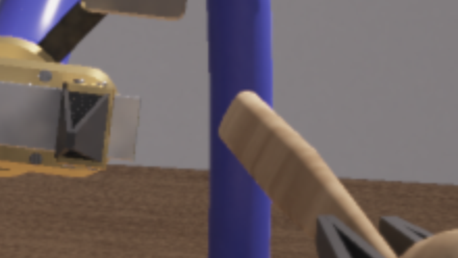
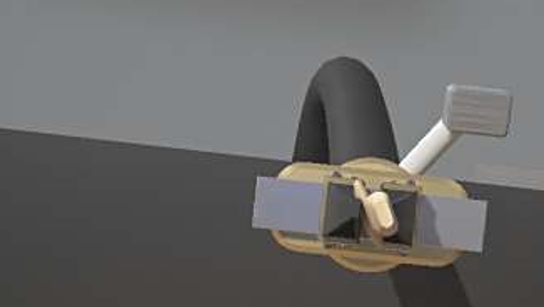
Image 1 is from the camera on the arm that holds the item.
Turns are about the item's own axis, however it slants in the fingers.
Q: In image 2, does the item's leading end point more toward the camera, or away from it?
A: toward
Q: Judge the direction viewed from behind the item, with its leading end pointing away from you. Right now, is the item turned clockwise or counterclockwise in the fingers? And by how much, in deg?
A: 25.9° clockwise
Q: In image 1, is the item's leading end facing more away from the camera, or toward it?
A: away
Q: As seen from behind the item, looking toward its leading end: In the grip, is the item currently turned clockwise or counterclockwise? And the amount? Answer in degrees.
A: 25.9° clockwise
